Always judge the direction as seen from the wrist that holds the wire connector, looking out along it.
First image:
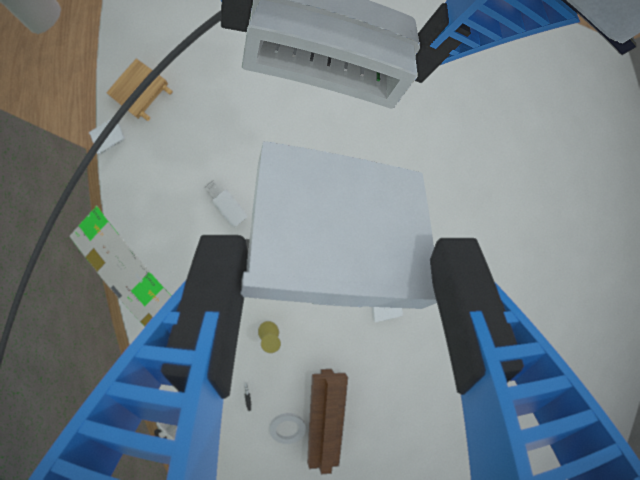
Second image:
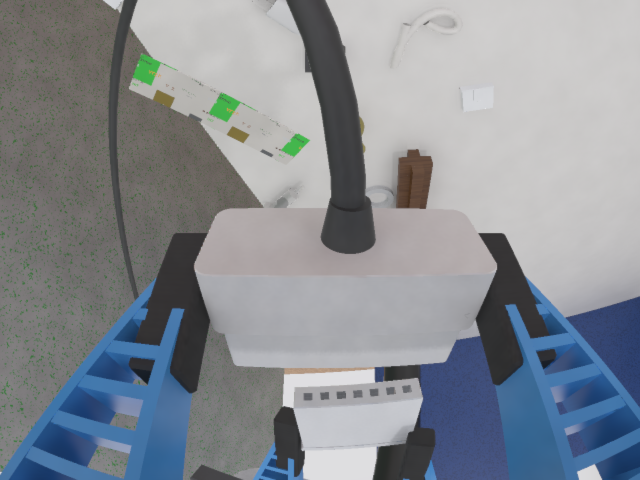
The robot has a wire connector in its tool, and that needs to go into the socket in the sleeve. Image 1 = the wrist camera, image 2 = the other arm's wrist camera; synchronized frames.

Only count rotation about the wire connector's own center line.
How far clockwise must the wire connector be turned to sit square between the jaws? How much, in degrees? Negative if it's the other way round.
-15.5
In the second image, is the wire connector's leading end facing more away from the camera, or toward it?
toward
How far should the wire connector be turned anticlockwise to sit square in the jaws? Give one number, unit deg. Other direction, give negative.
15.5
